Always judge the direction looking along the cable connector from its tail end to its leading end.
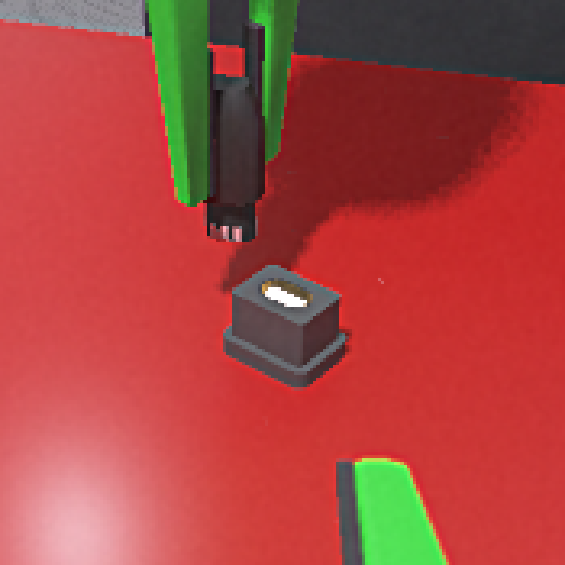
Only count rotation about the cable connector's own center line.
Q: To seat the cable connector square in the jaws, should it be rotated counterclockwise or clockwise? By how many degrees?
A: Clockwise, 23°
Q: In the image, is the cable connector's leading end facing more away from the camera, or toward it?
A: Away
